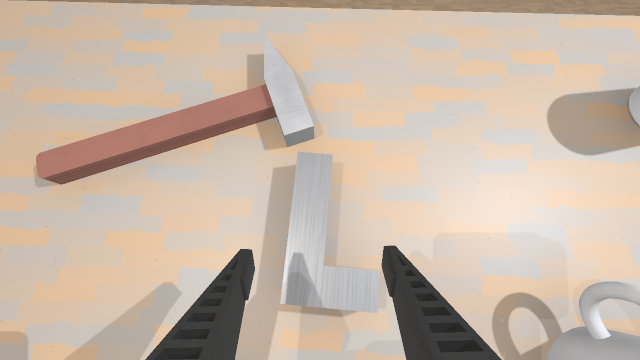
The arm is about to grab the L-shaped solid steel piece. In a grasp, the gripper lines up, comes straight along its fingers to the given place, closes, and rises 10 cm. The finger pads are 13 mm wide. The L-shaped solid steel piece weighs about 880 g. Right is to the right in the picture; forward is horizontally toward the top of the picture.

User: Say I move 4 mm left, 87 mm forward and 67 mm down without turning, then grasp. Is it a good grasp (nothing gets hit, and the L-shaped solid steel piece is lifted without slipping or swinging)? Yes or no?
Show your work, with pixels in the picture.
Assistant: Open fingertips: (272, 146) and (353, 145)
Their height above the table: 22 mm
Way in: clear.
The fingers overlap it by 16 mm from their tips.
Width at the pads: 26 mm
Once gripped, the pads press on it head-on.
Weight: about 880 g
Center of mass: (318, 241)
That's more twist than the pads can resist.
Answer: No
